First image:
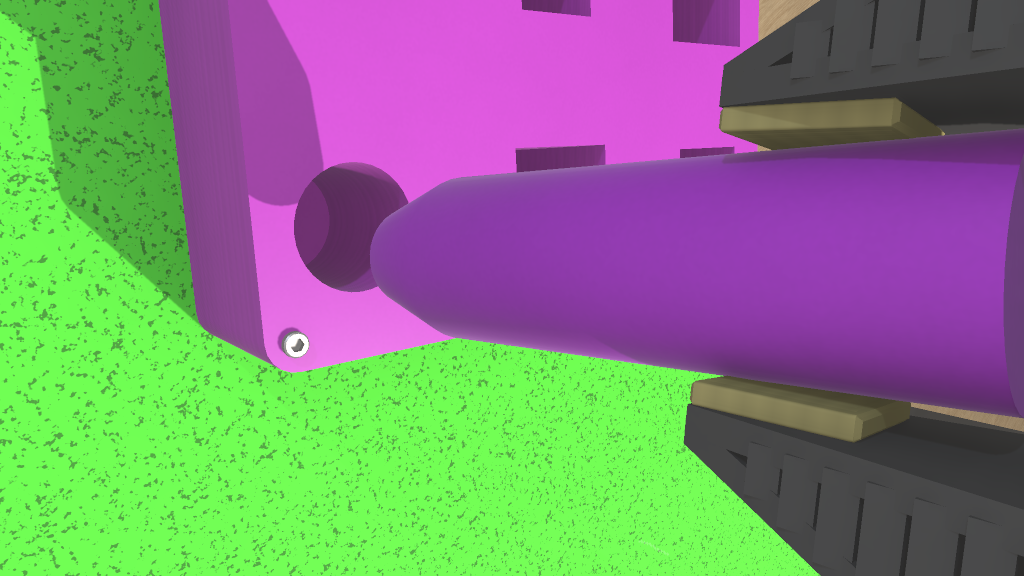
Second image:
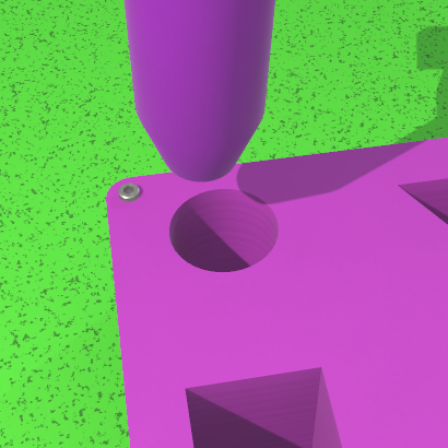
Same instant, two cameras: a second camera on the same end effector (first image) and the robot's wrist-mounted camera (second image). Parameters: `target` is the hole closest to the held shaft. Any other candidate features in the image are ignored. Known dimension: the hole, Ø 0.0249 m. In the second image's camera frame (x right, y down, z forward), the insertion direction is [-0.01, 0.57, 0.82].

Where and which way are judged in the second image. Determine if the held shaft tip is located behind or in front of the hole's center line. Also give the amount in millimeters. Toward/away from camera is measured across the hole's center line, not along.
2 mm behind
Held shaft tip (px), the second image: [200, 151]
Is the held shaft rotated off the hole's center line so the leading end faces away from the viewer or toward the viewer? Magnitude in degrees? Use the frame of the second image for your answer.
7° away
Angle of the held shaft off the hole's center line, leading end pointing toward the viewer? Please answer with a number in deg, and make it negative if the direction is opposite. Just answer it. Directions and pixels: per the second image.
-7
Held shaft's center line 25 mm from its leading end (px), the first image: [515, 259]
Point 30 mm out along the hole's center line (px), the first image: [441, 235]
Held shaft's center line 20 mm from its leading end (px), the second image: [200, 81]
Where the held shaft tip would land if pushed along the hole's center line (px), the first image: [348, 247]
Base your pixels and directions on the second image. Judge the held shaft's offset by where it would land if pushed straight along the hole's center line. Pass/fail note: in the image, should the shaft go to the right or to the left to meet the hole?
To the right
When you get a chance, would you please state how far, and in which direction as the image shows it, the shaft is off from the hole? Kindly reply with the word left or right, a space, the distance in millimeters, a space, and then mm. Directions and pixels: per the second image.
left 4 mm
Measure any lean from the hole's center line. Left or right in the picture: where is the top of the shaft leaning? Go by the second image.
Right
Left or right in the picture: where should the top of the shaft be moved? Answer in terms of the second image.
Left
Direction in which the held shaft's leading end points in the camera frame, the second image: [-0.07, 0.47, 0.88]
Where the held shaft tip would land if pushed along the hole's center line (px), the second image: [206, 224]
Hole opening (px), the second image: [223, 229]
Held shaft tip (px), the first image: [409, 256]
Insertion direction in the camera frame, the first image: [-0.62, -0.11, 0.78]
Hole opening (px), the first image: [356, 227]
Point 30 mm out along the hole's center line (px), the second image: [218, 129]
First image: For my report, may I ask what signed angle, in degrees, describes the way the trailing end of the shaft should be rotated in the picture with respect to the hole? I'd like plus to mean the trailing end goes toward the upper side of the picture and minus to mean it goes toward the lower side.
-4°
